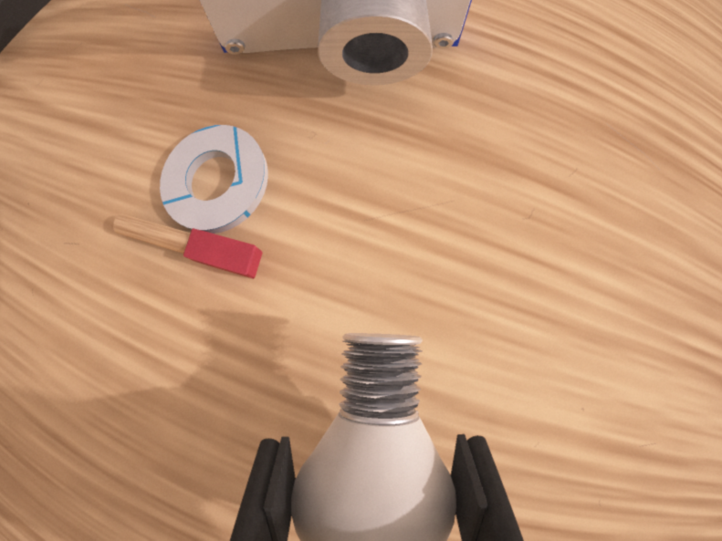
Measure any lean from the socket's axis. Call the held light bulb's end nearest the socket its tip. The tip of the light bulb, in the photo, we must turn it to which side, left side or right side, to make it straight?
left

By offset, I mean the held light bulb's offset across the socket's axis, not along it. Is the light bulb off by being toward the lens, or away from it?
Toward the lens, 2.9 mm.

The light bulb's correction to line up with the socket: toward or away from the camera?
Away

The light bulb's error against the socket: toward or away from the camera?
Toward

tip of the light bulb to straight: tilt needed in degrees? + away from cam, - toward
+2°

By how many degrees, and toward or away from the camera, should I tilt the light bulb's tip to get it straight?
2 degrees, away from the camera.

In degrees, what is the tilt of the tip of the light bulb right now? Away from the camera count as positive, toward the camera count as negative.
-2°
